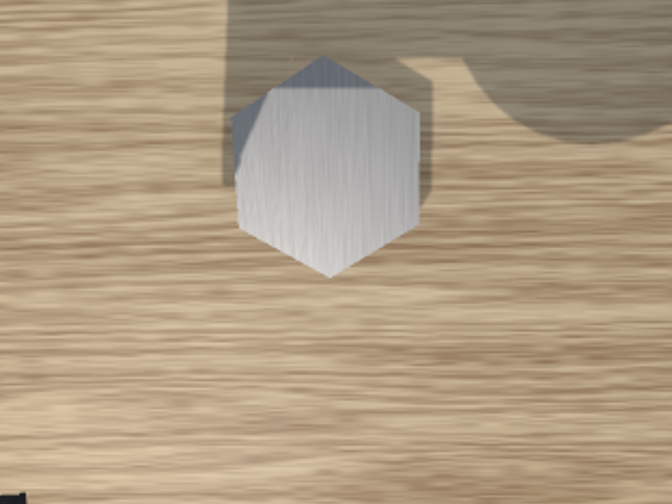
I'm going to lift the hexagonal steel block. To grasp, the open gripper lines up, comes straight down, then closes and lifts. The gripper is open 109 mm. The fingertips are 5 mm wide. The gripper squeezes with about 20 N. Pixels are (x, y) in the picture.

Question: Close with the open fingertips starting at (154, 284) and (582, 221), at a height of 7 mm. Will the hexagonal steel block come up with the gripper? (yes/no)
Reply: no
